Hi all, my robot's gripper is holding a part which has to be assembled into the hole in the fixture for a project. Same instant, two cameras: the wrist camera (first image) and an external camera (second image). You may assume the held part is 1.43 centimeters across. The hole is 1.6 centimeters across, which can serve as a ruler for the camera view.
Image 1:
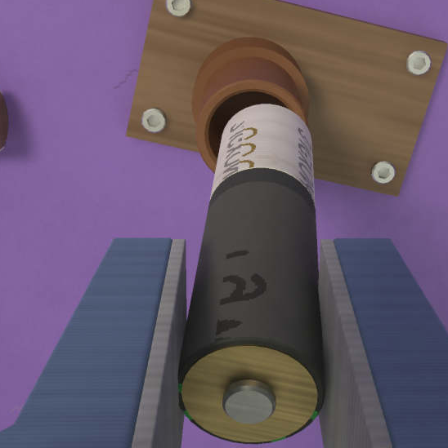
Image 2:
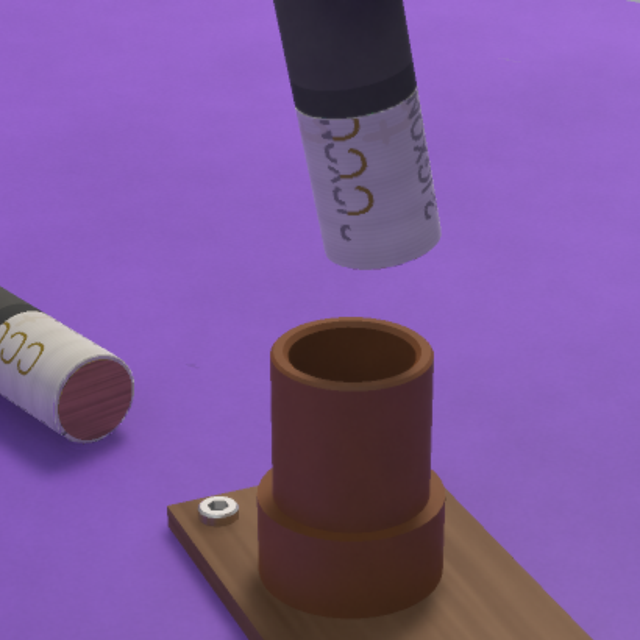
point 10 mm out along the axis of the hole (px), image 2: [352, 276]
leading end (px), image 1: [266, 143]
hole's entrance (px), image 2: [352, 350]
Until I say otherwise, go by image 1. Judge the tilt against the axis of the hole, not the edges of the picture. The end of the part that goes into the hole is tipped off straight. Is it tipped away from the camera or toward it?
toward
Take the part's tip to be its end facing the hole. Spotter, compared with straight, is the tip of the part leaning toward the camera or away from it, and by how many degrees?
Toward the camera, 10°
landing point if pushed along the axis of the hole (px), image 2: [382, 349]
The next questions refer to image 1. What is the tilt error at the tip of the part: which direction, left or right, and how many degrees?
Right, 5°
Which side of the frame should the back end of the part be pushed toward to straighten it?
Right
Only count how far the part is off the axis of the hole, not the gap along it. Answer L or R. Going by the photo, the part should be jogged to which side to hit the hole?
L
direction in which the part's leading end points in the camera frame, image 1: [0.03, -0.46, 0.89]
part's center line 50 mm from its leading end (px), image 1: [249, 396]
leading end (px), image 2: [383, 243]
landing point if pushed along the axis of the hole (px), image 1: [263, 118]
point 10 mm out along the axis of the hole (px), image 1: [253, 154]
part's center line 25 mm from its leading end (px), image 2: [347, 47]
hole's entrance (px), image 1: [252, 135]
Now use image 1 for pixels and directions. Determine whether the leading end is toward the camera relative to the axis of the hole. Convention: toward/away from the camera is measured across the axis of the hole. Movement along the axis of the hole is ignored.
yes
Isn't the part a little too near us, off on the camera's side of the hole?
Yes
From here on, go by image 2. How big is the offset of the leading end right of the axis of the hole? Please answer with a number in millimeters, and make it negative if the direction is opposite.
+4
